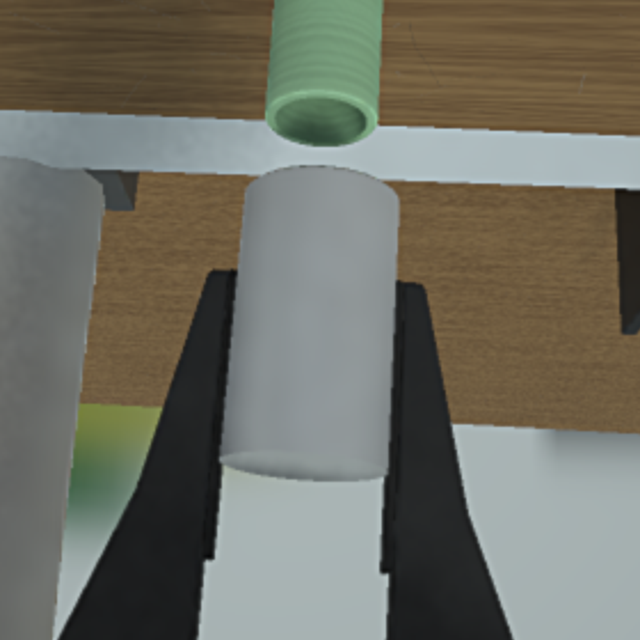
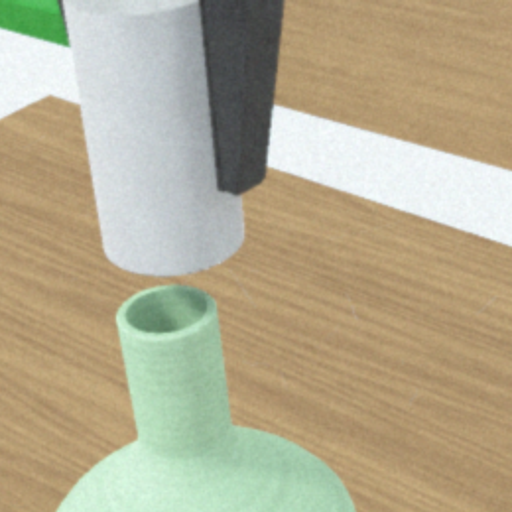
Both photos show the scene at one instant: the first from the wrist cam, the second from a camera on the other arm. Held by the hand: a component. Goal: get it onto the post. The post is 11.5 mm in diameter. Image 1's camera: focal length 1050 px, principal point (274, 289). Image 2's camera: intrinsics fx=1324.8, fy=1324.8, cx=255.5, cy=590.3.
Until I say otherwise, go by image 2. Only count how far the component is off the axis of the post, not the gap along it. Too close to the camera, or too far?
Too far.
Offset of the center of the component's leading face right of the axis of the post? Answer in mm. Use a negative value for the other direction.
2
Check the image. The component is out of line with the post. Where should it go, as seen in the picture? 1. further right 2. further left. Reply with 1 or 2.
2
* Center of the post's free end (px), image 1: (321, 121)
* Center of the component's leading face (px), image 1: (321, 198)
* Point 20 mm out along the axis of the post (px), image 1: (309, 307)
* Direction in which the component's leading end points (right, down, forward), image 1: [0.08, -0.94, 0.32]
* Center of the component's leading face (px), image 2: (174, 241)
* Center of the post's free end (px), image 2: (166, 310)
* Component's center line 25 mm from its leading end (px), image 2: (145, 11)
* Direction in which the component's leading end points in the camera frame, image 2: [0.07, 0.73, 0.68]
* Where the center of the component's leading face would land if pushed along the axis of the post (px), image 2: (182, 296)
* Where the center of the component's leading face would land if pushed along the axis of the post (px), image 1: (325, 136)
